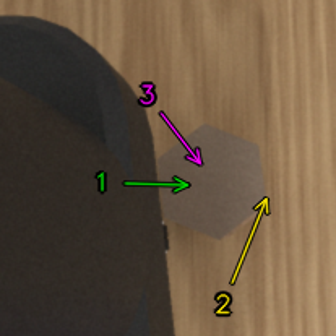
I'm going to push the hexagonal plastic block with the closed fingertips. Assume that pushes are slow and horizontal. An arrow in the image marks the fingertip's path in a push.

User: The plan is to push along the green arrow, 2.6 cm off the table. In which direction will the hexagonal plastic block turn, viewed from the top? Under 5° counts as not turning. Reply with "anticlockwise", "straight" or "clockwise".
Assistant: straight

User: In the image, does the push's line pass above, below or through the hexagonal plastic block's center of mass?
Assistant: Through it

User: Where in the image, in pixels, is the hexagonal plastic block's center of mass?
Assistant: [217, 185]

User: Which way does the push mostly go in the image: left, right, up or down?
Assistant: right

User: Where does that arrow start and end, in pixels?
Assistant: From [124, 183] to [187, 185]
